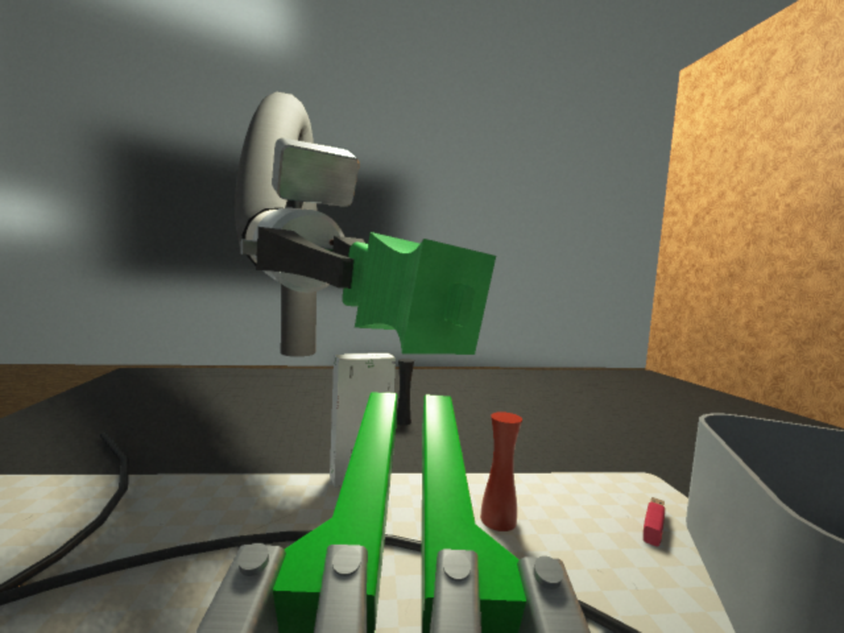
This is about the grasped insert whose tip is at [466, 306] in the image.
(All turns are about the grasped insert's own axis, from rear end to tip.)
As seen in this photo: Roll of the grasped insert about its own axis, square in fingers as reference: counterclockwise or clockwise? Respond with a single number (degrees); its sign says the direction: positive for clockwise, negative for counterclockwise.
4
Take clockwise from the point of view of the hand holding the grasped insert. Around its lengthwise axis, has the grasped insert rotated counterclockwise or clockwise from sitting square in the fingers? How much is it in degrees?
Counterclockwise, 4°
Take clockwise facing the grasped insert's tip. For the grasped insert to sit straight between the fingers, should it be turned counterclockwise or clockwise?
Counterclockwise
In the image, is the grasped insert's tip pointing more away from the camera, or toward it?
Toward
